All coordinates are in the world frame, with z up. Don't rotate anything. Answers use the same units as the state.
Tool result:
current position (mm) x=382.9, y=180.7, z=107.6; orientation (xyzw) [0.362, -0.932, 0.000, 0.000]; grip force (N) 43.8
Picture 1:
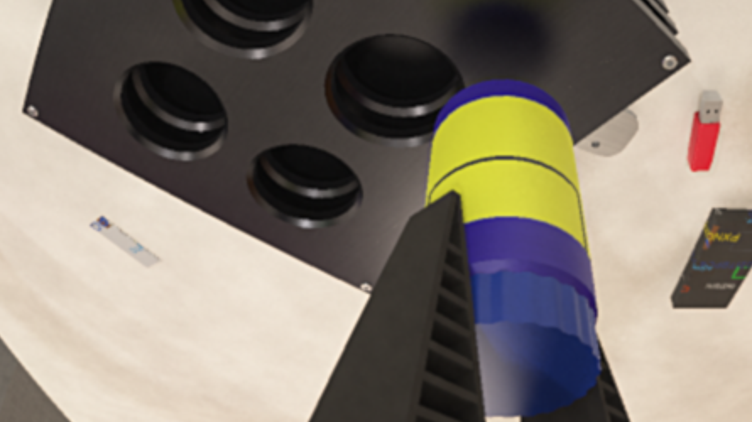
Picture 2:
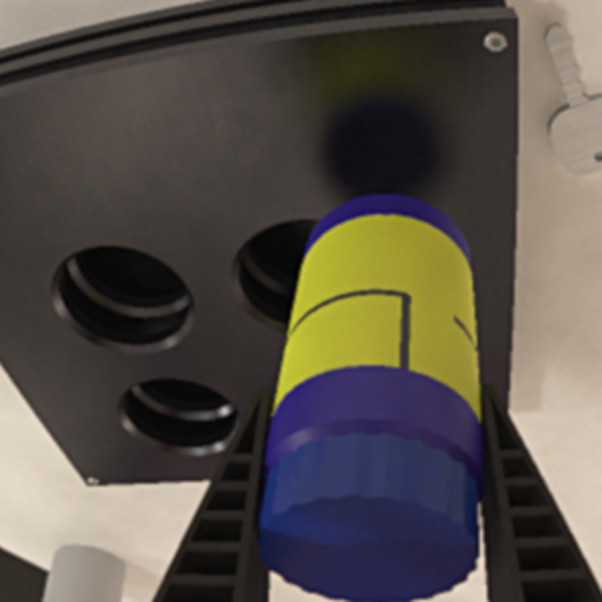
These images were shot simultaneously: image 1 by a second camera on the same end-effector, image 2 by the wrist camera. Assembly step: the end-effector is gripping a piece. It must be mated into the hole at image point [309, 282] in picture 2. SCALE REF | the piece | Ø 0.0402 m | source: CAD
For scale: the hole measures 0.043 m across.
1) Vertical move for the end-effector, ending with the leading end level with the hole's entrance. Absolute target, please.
x=382.9, y=180.7, z=86.1
